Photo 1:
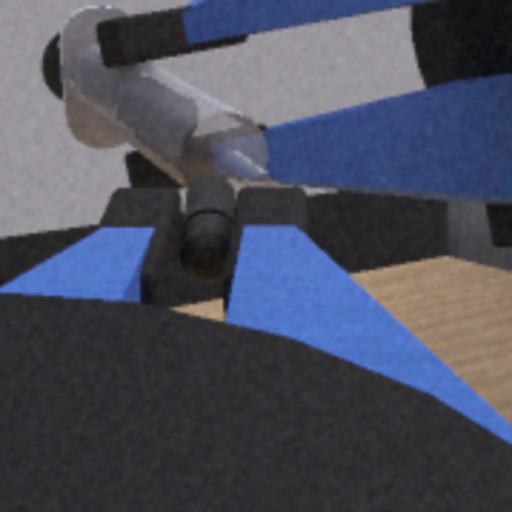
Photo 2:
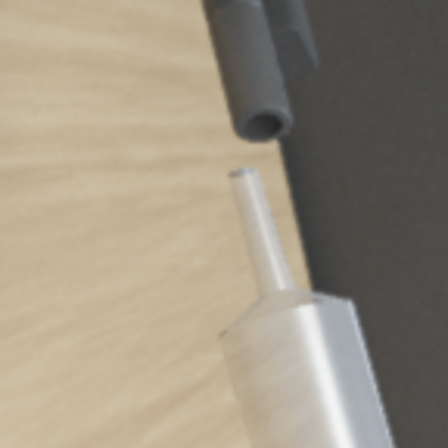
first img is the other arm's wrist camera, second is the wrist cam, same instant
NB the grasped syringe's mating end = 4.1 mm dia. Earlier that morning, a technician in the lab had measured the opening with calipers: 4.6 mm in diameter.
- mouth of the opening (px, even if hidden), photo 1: (211, 196)
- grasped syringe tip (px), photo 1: (263, 183)
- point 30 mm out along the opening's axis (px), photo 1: (213, 134)
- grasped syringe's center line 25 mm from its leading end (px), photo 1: (205, 145)
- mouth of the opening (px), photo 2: (263, 126)
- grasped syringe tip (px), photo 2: (241, 172)
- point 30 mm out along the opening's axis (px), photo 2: (321, 354)
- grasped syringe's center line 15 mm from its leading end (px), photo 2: (281, 307)
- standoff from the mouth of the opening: 10 mm
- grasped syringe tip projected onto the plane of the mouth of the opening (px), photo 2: (222, 93)
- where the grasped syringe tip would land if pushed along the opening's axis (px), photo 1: (265, 207)
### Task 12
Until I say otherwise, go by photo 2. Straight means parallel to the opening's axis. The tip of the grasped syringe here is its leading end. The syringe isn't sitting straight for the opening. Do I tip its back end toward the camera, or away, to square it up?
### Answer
Toward
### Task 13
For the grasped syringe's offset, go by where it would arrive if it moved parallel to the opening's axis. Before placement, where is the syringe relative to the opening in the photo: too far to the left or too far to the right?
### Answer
It's too far to the left.
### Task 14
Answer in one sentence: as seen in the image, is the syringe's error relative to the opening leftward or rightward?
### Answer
Its error is leftward.
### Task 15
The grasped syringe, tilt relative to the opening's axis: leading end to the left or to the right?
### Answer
left
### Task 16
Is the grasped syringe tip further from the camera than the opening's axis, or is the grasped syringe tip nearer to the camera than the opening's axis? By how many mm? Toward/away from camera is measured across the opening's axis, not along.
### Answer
7 mm nearer
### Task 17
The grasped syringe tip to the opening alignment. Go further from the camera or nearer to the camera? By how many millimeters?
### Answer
7 mm further
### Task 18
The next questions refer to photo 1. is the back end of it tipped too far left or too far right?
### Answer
left
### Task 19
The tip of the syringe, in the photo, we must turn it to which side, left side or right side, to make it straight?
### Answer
left
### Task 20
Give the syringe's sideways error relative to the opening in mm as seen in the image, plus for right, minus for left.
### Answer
+8 mm
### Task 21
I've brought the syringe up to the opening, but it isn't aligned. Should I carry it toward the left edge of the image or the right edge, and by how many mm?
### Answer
The left edge, 8 mm
